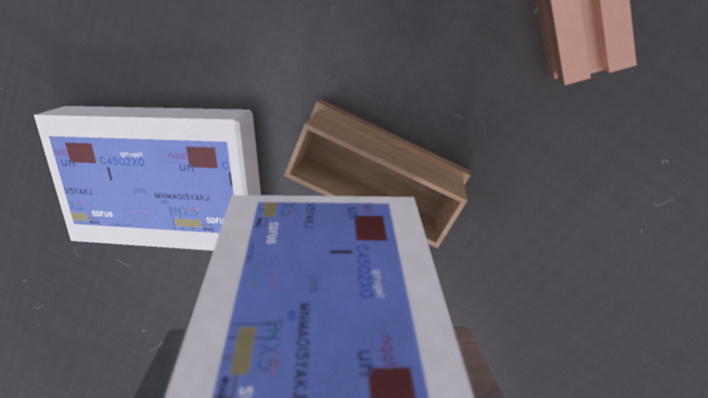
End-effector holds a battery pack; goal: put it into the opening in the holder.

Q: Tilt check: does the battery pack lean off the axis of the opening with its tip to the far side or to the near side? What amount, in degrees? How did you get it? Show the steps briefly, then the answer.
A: If it were straight, the battery pack would be seen about 29° from end-on
It's seen about 35° from end-on
Its rear end leans 35 - 29 = 6° to the far side, so its tip points to the near side
=> 6° to the near side
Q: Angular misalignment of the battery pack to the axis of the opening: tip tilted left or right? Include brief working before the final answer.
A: Tip at (323, 215)
50 mm back along its center line: (322, 343)
If it were straight, that would be at (275, 315)
The difference has a component of 54.1 px right
At about 4.52 px/mm, that's 54.1 / 4.52 = 12.0 mm
Its rear end leans asin(12.0 / 50) = 14° that way, so its tip points left
=> Left
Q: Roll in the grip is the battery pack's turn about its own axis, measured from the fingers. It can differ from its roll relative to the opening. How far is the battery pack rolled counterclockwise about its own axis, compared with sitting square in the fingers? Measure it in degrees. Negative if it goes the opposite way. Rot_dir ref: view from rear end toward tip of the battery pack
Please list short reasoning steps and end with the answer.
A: Across its tip, its midline runs from (239, 215) to (406, 216)
Square in the fingers, that would run from (239, 215) to (406, 216)
So it's rolled about 0°
=> 0
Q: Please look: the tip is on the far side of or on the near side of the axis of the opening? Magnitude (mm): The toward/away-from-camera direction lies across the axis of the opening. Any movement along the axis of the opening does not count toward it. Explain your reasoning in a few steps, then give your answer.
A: Tip at (323, 215), opening at (373, 187)
Gap along the axis ≈ 15.7 mm
Pushed straight in, it lands at (333, 196)
Its miss has a component of 22.6 px to the far side
Scale that way ≈ 2.64 px/mm
Offset = 22.6 / 2.64 = 8.6 mm
=> 8.6 mm to the far side
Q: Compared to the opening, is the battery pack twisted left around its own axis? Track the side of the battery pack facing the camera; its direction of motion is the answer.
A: Yes
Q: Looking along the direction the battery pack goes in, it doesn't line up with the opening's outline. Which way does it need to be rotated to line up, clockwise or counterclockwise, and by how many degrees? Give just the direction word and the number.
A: clockwise 21
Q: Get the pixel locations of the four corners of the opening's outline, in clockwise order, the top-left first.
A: (307, 129), (460, 202), (435, 242), (289, 173)
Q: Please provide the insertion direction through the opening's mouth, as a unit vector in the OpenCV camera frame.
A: [0.15, -0.39, 0.91]
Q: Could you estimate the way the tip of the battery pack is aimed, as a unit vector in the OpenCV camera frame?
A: [-0.05, -0.54, 0.84]
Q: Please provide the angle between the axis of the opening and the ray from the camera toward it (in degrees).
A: 23
